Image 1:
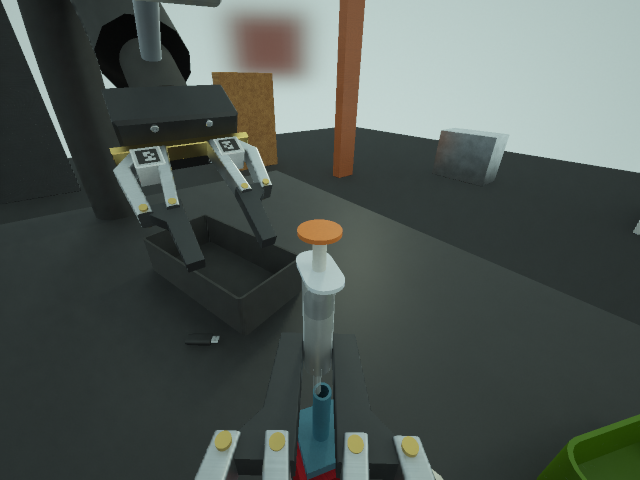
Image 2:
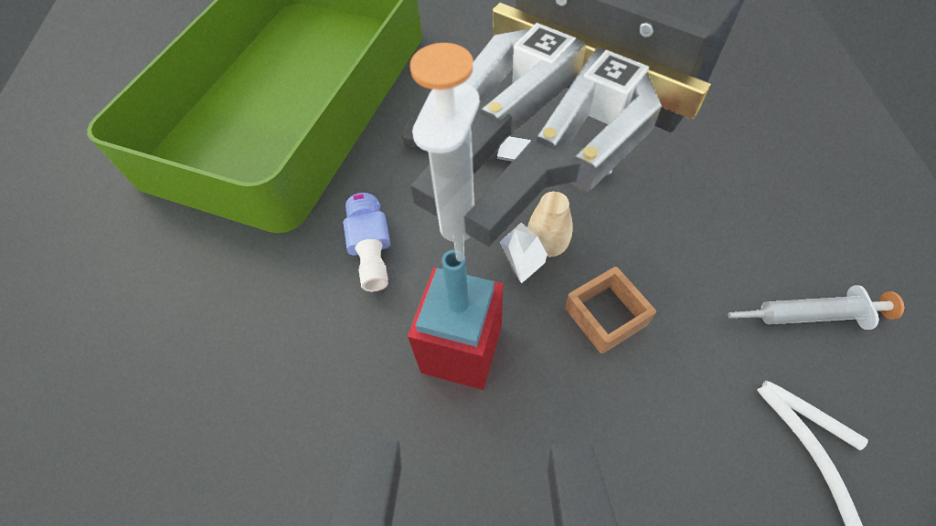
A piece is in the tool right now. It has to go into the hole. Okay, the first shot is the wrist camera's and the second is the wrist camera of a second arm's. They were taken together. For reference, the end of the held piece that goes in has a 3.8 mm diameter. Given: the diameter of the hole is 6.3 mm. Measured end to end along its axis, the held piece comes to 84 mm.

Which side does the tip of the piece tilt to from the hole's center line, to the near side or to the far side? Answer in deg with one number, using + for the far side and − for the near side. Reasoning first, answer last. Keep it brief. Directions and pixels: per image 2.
If it were straight, the piece would be seen about 32° from end-on
It's seen about 32° from end-on
Its back end leans 32 - 32 = 0°
Answer: 0
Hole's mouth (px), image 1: (322, 391)
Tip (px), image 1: (317, 391)
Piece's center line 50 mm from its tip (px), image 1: (318, 310)
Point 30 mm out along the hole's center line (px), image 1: (323, 347)
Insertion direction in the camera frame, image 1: [-0.01, 0.87, 0.49]
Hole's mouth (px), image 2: (453, 259)
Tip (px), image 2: (460, 257)
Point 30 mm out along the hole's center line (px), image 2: (447, 211)
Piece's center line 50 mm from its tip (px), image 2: (451, 166)
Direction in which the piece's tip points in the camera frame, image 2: [0.04, 0.51, 0.86]
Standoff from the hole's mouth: 1.8 mm
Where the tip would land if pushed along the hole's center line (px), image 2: (460, 260)
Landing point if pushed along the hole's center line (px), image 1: (317, 393)
